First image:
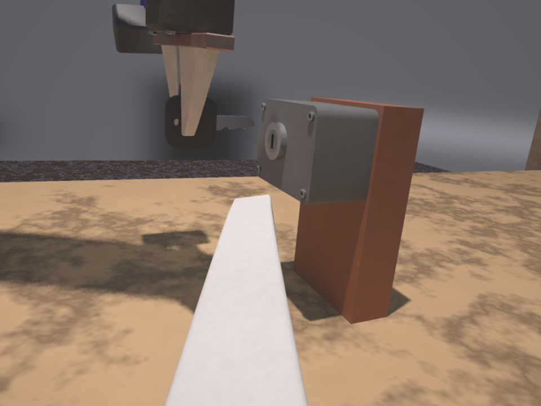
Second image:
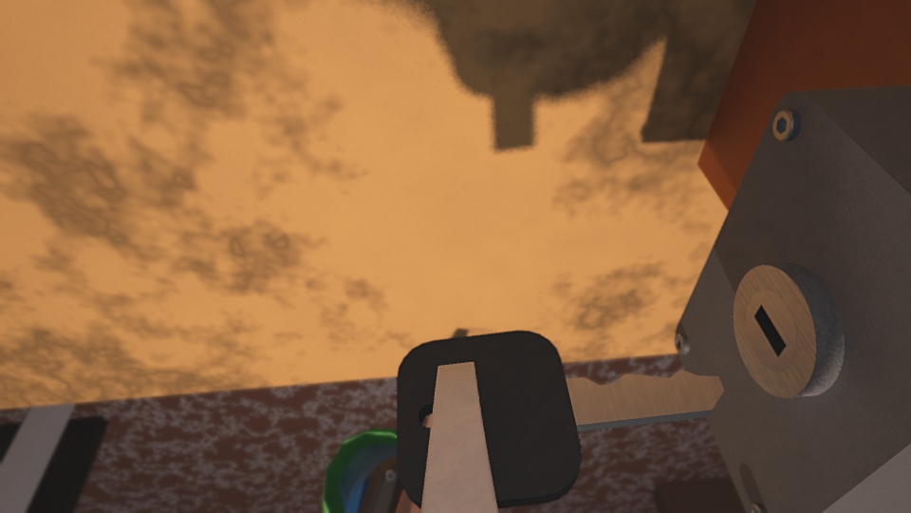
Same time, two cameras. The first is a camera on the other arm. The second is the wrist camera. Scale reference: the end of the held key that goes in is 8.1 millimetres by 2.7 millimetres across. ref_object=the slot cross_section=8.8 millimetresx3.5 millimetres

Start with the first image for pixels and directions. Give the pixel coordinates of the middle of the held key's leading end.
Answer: [253, 123]

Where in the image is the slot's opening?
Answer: [272, 141]

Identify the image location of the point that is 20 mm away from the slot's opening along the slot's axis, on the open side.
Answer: [241, 140]

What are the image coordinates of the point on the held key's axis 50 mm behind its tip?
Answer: [168, 121]

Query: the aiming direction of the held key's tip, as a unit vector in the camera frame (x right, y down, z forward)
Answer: [0.87, -0.08, 0.49]

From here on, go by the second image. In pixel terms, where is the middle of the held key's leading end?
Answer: [719, 387]

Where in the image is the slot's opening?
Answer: [769, 330]

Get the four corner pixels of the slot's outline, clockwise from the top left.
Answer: [761, 304], [786, 345], [778, 357], [754, 316]

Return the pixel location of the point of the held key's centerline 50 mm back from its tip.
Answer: [406, 423]

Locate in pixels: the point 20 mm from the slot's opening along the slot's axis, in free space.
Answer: [655, 338]

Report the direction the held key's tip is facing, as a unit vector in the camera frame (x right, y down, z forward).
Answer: [0.99, -0.12, -0.03]

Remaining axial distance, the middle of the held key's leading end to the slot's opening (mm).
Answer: 13.3 mm

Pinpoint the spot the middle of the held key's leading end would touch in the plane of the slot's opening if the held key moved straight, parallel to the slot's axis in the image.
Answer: [800, 381]

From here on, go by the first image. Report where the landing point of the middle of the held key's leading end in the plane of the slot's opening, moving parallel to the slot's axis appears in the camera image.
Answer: [273, 124]

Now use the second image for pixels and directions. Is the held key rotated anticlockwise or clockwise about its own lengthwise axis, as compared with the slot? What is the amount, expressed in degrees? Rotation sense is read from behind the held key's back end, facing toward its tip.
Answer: Clockwise, 3 degrees

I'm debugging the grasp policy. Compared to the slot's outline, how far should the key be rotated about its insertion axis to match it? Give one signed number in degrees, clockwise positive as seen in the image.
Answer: -3°

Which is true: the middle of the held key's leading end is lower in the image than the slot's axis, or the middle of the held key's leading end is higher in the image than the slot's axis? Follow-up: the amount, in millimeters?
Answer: Lower, 8.5 mm

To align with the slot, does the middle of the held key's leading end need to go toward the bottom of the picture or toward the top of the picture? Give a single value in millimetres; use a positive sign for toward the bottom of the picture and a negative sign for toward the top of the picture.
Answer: -8.5

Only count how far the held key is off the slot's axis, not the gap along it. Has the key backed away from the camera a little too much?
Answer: No

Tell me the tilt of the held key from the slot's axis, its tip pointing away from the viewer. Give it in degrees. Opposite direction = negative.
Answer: -5

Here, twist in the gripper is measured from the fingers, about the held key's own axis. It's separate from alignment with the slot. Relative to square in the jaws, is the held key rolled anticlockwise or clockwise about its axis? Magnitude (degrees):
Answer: 0 degrees

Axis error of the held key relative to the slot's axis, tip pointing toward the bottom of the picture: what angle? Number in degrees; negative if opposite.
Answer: -2

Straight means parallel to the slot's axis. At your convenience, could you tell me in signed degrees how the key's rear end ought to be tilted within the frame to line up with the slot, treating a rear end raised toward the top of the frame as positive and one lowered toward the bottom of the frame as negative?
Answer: +2°

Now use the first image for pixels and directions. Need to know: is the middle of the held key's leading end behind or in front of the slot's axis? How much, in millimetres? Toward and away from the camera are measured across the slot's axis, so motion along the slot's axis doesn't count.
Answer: In front, 1.1 mm

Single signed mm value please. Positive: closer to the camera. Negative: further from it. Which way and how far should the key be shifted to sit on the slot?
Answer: -1.1

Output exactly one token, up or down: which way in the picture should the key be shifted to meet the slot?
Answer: down

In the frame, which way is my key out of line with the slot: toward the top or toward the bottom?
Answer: top
